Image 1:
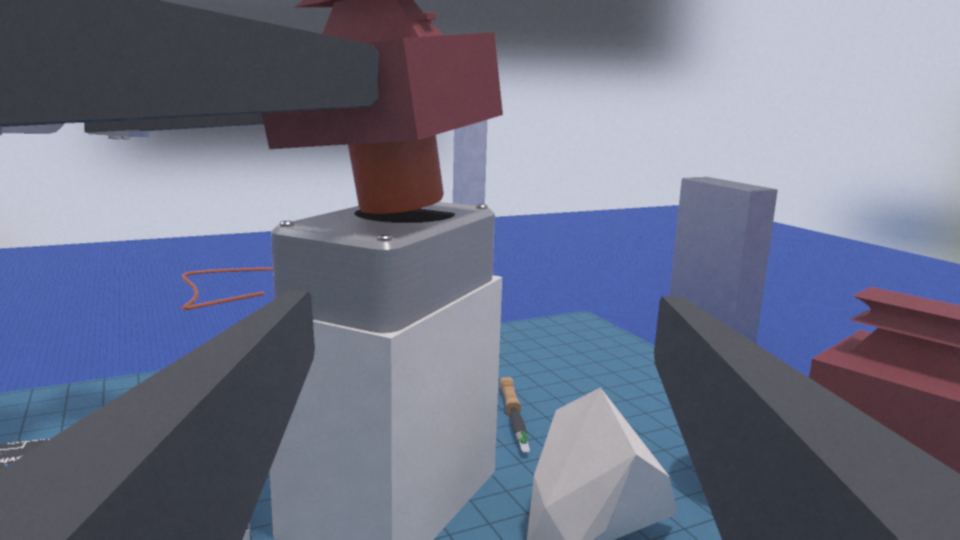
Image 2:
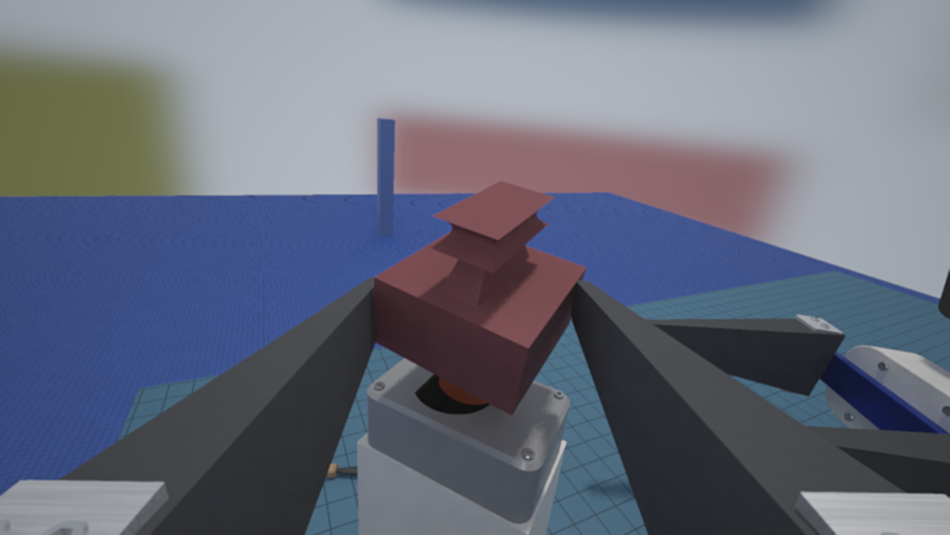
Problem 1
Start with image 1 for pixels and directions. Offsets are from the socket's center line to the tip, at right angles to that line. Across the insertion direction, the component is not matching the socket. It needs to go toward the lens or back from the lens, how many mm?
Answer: Back from the lens, 6.4 mm.
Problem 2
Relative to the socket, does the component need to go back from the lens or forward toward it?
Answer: Back from the lens, 6.4 mm.
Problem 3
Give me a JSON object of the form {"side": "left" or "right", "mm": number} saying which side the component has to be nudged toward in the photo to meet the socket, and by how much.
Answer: {"side": "right", "mm": 1.1}
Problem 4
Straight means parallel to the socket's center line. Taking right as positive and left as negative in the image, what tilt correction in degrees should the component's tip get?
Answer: -9°
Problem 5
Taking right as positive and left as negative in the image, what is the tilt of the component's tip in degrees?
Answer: 9°
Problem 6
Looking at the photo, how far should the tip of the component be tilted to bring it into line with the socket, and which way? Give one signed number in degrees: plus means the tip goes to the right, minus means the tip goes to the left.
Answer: -9°
